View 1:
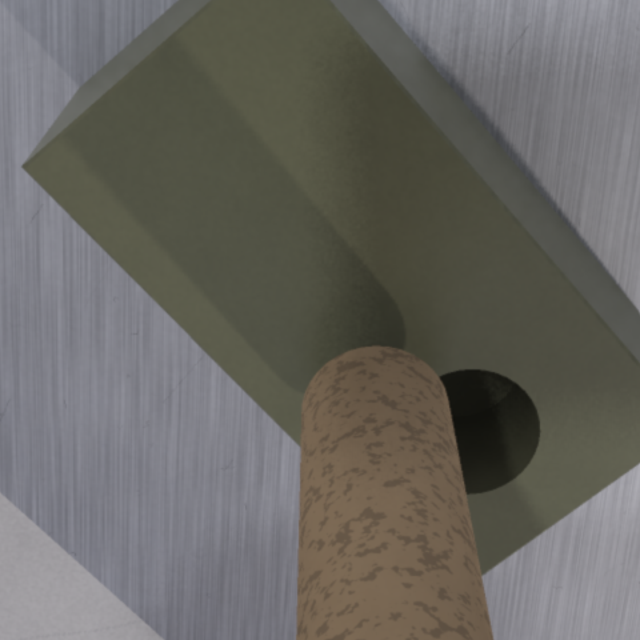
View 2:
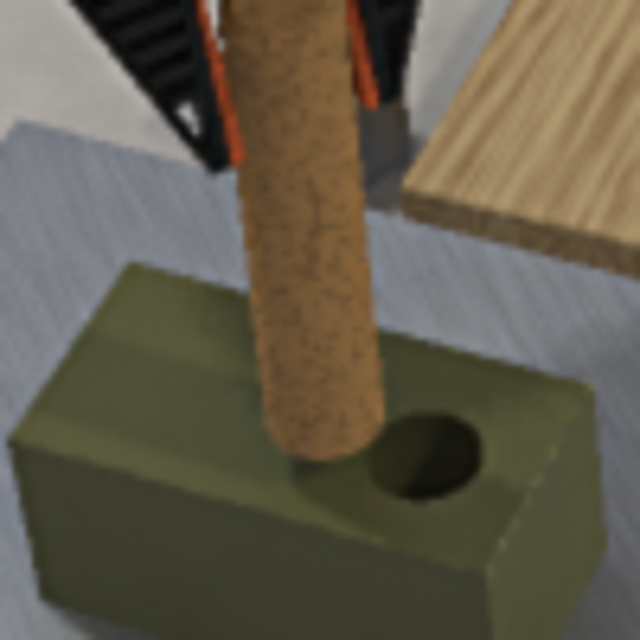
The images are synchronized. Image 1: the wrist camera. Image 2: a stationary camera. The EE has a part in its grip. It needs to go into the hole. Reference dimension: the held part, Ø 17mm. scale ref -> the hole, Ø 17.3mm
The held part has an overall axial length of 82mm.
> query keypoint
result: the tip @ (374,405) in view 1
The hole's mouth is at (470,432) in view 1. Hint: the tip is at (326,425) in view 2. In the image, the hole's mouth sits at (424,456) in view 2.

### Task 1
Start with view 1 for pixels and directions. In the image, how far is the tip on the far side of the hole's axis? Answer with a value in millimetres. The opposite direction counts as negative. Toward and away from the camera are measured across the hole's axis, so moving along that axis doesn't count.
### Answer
-8.2
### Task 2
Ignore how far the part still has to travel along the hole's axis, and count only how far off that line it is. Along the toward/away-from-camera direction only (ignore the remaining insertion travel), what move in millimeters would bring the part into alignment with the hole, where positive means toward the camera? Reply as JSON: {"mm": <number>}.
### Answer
{"mm": -8.2}
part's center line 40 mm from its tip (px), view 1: (391,606)
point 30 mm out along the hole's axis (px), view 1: (492,570)
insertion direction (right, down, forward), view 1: [-0.04, -0.39, 0.92]
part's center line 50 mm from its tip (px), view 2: (298,174)
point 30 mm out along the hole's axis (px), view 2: (407,312)
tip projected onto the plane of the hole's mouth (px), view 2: (330,455)
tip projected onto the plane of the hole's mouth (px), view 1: (374,381)
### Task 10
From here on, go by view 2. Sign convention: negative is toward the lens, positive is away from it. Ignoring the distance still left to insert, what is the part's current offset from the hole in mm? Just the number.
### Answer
2.8
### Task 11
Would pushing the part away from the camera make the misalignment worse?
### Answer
Yes
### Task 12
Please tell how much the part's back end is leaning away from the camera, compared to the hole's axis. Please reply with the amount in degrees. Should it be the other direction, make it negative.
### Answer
0.5
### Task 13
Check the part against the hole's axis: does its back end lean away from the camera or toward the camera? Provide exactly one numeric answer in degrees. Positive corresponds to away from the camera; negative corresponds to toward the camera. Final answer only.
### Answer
0.5
